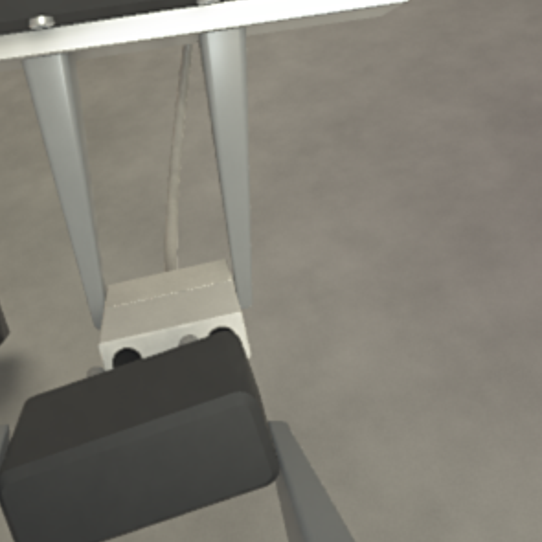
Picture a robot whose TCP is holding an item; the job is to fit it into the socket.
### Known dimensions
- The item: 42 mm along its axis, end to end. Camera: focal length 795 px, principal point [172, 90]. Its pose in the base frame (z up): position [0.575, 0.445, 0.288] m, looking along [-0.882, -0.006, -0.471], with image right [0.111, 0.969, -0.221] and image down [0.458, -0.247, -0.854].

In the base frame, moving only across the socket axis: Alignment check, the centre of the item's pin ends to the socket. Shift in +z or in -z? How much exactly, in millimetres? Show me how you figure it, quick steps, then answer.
Move right ≈ 6.2 mm, along [0.08, 0.97, -0.22]
Move away from the camera ≈ -0.9 mm, along [0.35, -0.23, -0.91]
z: 6.2 × -0.22 + -0.9 × -0.91 = -0.5 mm
Final answer: -z, 0.5 mm

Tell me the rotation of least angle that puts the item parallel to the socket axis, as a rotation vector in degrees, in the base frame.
[0, 3, 0]

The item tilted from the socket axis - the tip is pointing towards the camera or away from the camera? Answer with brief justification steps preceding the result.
If it were straight, the item would be seen about 26° from end-on
It's seen about 23° from end-on
Its tail end leans 26 - 23 = 3° towards the camera, so its tip points away from the camera
Final answer: Away

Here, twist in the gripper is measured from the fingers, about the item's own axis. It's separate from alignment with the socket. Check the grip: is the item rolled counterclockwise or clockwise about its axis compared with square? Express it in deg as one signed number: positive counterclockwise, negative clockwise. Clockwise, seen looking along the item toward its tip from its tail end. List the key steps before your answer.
Across its tip, its midline runs from [86, 379] to [199, 340]
Square in the fingers, that would run from [83, 360] to [203, 360]
So it's rolled about 20° counterclockwise
Final answer: 20

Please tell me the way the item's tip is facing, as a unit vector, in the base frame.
[-0.92, 0.00, -0.40]

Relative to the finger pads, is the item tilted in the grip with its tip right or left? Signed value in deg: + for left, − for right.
-1

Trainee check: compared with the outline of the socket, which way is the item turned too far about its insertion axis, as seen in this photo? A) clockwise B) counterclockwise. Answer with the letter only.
B

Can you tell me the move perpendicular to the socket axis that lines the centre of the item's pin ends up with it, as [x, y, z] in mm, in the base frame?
[0.2, 6.2, -0.5]
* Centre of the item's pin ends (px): [143, 360]
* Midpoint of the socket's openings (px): [174, 351]
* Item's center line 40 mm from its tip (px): [137, 476]
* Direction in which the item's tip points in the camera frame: [-0.02, -0.08, 1.00]
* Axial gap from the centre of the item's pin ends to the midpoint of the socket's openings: 1.4 mm
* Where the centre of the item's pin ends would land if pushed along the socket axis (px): [143, 356]
